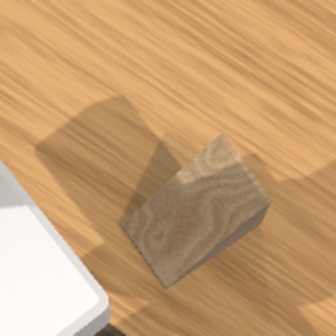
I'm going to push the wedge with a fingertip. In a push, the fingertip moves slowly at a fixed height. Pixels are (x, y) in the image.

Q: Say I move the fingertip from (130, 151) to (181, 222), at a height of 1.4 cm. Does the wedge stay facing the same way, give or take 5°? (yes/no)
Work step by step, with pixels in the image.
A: In the image, it goes mostly down.
The center of mass is at (206, 207).
The push's line passes left of the center of mass.
Pushing down, left of the center of mass, turns it counterclockwise.
Answer: no
